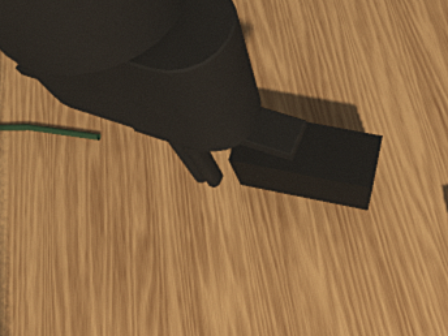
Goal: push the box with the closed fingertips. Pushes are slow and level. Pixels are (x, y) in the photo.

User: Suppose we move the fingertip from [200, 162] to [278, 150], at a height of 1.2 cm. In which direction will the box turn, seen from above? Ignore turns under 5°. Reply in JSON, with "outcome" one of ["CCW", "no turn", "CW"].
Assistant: {"outcome": "CW"}
